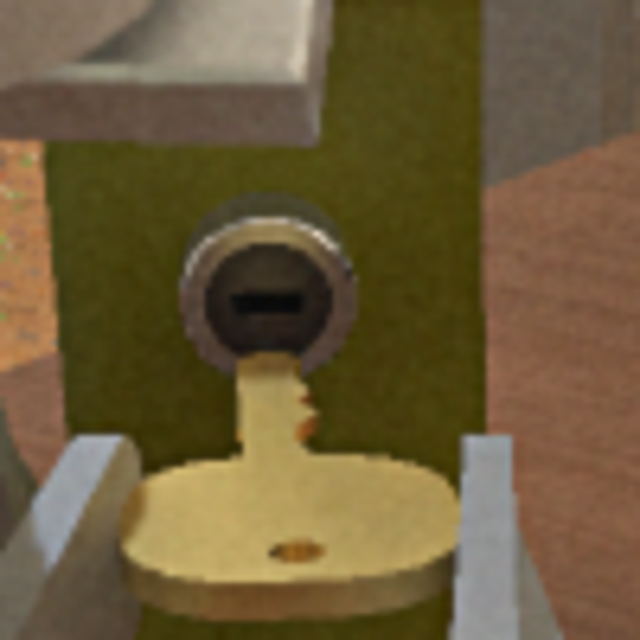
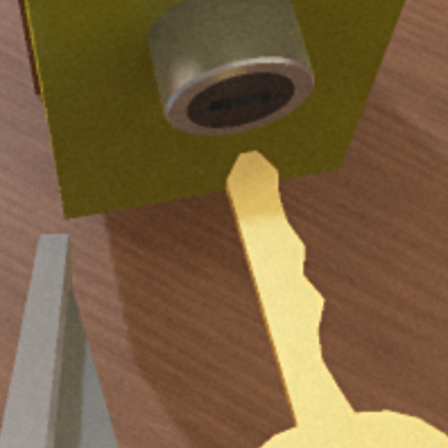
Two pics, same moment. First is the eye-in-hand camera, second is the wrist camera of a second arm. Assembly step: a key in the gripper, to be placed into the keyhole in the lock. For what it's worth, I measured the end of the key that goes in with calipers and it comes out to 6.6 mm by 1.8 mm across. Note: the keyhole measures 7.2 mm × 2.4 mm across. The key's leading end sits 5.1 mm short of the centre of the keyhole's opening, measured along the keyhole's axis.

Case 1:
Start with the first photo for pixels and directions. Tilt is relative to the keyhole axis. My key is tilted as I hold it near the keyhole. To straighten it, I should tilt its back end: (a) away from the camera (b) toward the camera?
a
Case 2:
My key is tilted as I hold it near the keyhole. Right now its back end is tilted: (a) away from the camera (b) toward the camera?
b
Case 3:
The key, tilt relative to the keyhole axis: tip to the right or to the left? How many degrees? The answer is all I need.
Left, 1°
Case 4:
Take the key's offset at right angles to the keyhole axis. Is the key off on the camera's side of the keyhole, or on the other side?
the other side
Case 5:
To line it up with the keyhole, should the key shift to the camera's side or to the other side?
the camera's side
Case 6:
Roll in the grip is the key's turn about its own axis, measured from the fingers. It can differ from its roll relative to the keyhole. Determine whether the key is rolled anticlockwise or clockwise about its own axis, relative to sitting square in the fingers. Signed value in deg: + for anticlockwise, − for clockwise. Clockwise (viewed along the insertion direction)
-1
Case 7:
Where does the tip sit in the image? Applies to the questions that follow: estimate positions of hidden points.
[271, 360]
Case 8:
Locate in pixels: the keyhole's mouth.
[268, 302]
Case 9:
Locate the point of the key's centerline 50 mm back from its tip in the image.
[296, 560]
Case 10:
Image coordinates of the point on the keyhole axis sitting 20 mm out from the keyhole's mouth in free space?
[272, 373]
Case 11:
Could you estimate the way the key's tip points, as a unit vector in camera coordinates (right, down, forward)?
[-0.16, -0.27, 0.95]
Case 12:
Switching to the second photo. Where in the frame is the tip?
[247, 156]
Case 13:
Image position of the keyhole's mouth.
[240, 101]
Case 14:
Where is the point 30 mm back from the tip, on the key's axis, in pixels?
[323, 406]
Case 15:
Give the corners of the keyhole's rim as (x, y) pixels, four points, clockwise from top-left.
[210, 101], [272, 90], [270, 100], [209, 111]
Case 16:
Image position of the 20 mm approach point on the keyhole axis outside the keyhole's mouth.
[284, 263]
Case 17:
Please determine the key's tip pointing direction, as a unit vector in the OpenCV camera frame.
[-0.21, -0.86, 0.46]
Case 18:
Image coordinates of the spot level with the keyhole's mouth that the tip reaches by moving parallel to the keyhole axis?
[237, 117]
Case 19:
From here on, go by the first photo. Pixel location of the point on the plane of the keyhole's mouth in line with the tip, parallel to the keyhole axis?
[270, 342]
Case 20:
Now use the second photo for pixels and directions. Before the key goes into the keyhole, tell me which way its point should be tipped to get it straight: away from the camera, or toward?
Toward
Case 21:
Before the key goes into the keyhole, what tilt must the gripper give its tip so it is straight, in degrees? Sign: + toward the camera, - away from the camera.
+3°
